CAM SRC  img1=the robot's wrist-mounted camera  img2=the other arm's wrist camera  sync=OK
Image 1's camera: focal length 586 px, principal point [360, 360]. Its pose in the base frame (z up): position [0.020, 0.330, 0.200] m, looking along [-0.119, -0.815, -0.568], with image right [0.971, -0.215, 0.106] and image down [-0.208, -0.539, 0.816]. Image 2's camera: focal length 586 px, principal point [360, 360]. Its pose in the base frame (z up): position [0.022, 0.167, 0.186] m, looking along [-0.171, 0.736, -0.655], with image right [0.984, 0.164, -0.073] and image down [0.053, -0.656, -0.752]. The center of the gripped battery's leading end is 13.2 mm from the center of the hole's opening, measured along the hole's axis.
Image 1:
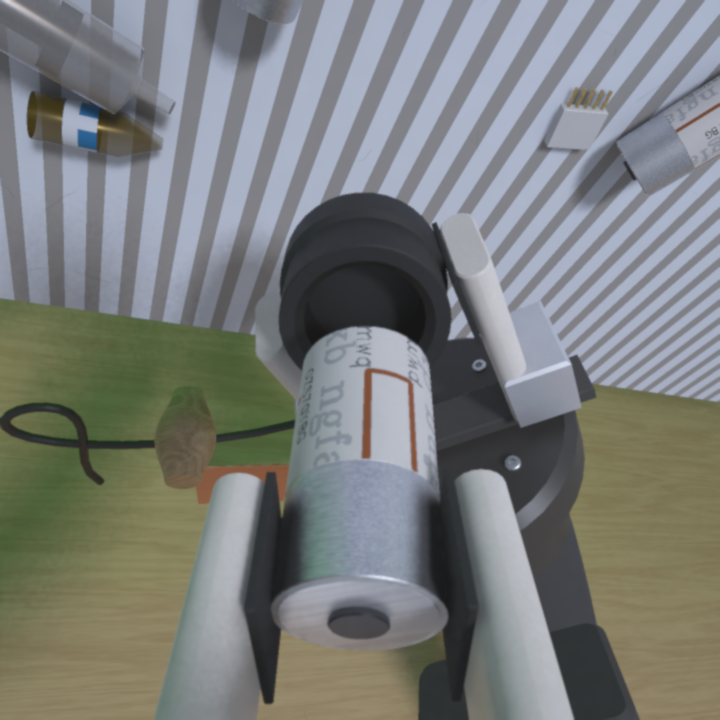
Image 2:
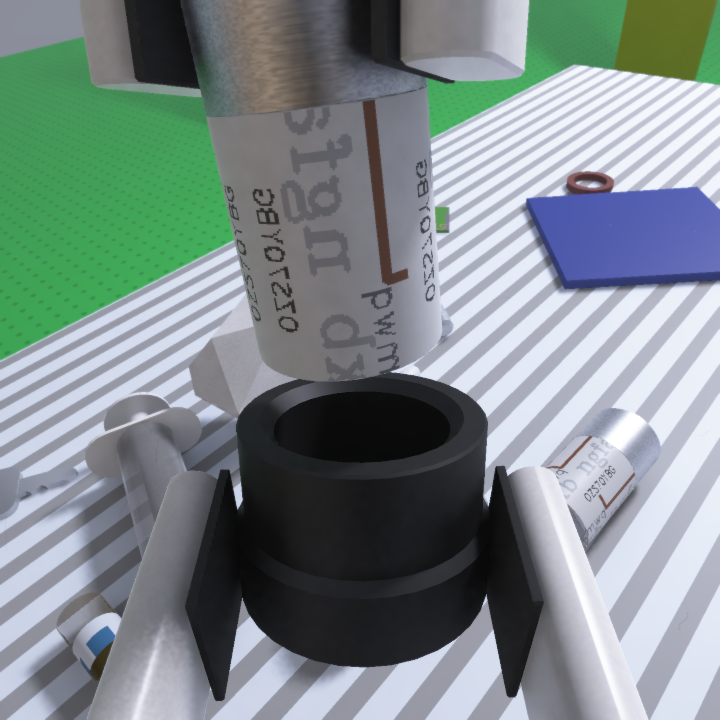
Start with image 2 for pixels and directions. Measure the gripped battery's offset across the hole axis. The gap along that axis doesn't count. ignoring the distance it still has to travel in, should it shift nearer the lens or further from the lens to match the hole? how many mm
further from the lens, 3.1 mm

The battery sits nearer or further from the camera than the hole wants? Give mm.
Nearer, 3.1 mm.

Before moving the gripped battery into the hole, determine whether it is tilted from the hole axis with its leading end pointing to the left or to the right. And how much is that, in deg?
6 degrees right

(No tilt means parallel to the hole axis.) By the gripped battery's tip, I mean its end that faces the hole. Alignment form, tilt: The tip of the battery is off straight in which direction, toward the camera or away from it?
The tip is off straight by 8° away from the camera.

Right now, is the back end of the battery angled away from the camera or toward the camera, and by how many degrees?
Toward the camera, 8 degrees

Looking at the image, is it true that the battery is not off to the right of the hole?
Yes
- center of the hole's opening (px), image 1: [365, 326]
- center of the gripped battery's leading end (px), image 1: [366, 373]
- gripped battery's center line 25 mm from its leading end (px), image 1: [363, 474]
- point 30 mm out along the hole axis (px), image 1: [368, 411]
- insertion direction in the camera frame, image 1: [-0.01, -0.56, 0.83]
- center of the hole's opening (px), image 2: [361, 412]
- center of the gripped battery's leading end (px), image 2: [350, 337]
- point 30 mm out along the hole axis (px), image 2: [359, 214]
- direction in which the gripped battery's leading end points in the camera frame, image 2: [0.12, 0.88, 0.46]
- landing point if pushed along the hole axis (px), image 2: [352, 421]
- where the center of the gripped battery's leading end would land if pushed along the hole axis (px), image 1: [364, 339]

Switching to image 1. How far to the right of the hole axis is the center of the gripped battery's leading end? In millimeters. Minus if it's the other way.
-0.1

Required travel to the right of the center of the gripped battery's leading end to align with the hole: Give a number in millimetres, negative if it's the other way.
0.1

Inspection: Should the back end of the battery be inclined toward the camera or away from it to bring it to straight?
The back end should be inclined 10° toward the camera.

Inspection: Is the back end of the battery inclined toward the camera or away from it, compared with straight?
The back end is inclined 10° away from the camera.
